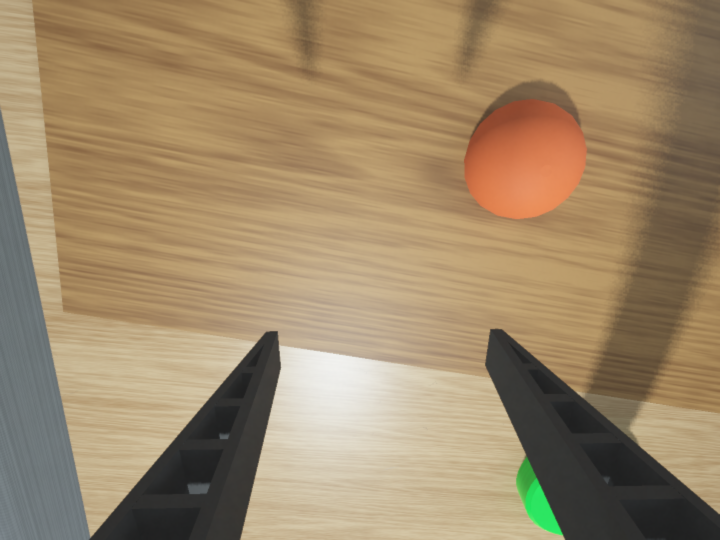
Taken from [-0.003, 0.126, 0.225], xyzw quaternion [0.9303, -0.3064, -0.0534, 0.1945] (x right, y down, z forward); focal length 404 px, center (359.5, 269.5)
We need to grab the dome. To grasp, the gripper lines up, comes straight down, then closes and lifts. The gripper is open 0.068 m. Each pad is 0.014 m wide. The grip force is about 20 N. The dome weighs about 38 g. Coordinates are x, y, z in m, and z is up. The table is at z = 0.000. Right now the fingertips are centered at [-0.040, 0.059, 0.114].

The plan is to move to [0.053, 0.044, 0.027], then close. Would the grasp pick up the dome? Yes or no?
No

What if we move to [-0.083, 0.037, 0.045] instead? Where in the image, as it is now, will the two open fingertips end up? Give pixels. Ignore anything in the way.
[265, 344] and [395, 342]

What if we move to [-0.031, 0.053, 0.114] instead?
[312, 349] and [519, 346]
